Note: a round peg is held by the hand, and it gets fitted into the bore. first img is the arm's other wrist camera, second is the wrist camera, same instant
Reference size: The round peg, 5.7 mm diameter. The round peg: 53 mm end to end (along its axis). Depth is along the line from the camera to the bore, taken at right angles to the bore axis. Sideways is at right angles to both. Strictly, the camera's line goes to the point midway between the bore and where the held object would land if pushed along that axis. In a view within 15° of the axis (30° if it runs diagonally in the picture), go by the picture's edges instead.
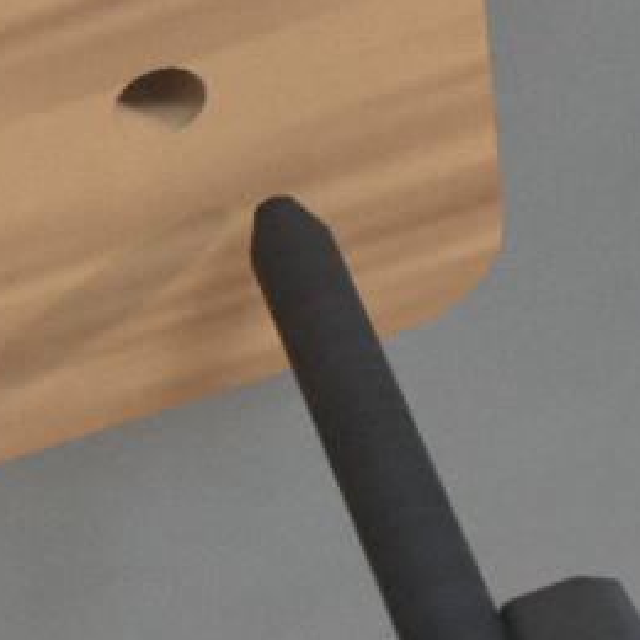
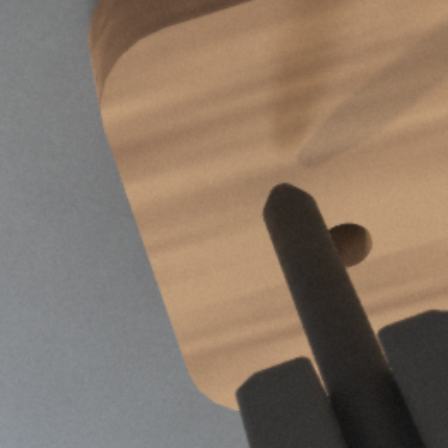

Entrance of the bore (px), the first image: (159, 104)
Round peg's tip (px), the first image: (275, 210)
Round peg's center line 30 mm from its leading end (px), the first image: (438, 602)
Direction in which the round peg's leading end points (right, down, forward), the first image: [-0.18, -0.76, 0.62]
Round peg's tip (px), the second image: (283, 195)
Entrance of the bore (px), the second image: (344, 246)
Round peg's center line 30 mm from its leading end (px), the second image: (357, 377)
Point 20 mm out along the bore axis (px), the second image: (399, 365)
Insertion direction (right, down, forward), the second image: [-0.01, -0.48, 0.88]
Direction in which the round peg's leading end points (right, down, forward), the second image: [0.01, -0.45, 0.90]
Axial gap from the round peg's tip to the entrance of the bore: 2.5 mm
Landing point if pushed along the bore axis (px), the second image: (278, 182)
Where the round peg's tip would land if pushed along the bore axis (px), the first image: (264, 183)

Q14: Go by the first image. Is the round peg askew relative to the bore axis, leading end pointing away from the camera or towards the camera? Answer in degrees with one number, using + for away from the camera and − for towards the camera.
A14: -2.1

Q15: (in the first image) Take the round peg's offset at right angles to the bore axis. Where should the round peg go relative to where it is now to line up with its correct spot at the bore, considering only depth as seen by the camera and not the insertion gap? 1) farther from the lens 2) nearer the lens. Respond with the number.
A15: 2

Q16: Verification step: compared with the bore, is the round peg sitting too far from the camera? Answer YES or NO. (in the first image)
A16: YES

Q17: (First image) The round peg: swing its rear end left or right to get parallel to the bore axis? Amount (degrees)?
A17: Left, 0.1°

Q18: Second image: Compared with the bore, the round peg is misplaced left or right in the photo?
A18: Left
